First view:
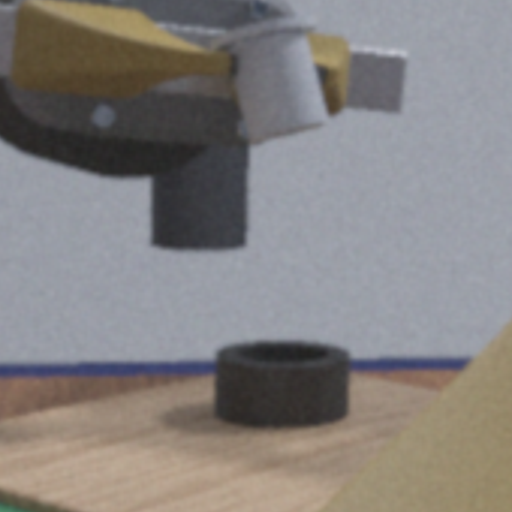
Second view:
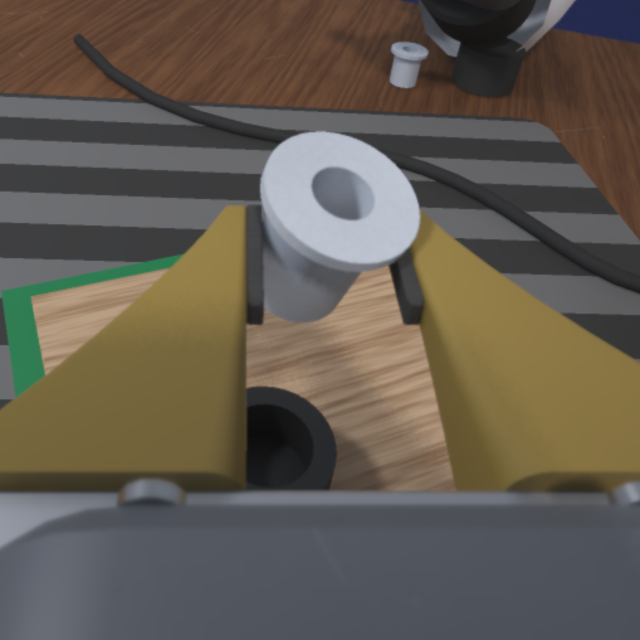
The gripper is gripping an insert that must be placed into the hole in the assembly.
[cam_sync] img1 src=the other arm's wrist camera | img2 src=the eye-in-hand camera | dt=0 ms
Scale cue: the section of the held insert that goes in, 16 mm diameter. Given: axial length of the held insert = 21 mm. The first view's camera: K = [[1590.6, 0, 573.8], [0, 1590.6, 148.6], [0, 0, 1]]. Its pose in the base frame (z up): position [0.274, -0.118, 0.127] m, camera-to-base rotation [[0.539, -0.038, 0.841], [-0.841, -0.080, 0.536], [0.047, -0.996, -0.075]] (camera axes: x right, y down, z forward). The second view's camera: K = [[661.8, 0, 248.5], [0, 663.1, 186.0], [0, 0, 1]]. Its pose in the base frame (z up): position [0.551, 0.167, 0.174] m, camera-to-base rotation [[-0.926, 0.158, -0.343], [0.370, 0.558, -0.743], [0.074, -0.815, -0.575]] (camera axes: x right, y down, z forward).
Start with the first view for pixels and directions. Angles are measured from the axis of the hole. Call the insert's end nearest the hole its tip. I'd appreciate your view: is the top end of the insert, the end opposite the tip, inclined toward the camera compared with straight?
No
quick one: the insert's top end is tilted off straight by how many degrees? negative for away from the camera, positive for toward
-9°
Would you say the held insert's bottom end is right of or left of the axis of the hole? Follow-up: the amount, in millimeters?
0 mm
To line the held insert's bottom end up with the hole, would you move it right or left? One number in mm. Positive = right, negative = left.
0
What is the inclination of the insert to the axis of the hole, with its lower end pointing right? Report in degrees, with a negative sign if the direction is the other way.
16
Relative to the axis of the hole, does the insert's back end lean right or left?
left
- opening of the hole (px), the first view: (283, 353)
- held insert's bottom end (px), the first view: (289, 132)
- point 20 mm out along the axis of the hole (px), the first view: (286, 255)
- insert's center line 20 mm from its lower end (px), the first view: (264, 36)
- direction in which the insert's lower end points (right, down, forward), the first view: [0.26, 0.97, -0.03]
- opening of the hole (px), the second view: (267, 443)
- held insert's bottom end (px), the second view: (293, 275)
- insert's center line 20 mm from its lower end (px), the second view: (340, 198)
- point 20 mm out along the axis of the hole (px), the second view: (277, 376)
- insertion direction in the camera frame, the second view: [-0.07, 0.81, 0.57]
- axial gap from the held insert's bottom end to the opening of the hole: 45 mm
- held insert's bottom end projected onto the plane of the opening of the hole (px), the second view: (267, 446)
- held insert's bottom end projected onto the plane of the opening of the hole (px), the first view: (282, 352)
